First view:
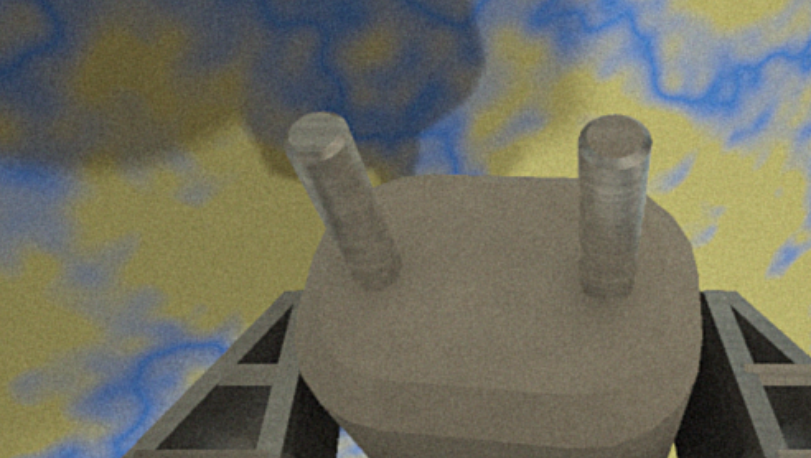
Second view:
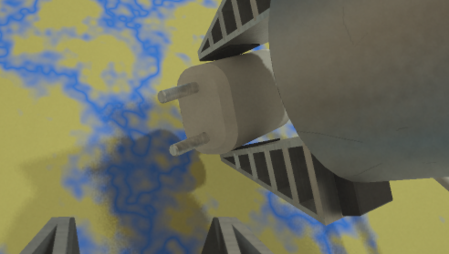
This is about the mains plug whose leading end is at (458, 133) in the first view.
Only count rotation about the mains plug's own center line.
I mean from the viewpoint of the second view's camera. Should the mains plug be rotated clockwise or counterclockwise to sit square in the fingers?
Counterclockwise
